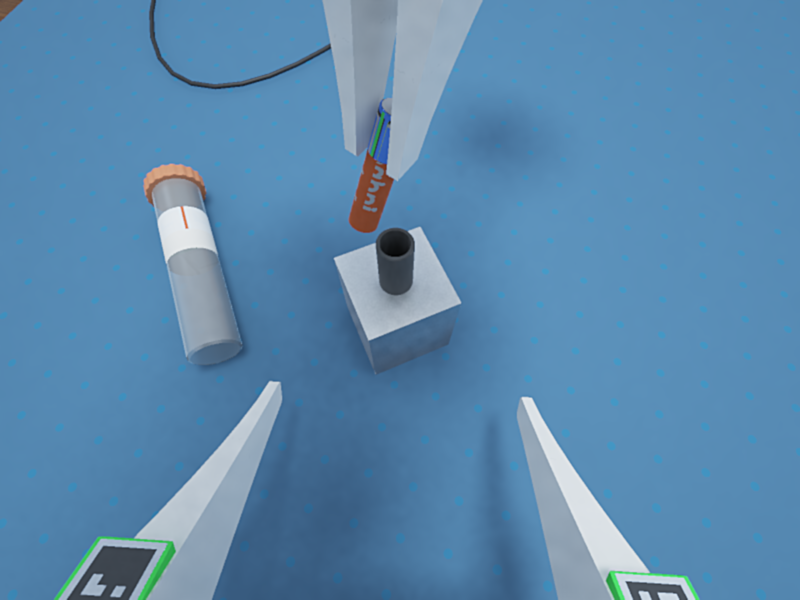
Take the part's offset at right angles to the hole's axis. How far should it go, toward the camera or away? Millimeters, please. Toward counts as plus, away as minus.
+2.0 mm
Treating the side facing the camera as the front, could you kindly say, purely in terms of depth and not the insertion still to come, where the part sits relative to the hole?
Behind it
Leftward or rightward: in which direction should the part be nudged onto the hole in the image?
Rightward
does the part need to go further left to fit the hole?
no
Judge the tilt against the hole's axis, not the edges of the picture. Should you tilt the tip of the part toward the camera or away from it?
away
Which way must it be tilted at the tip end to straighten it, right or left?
right
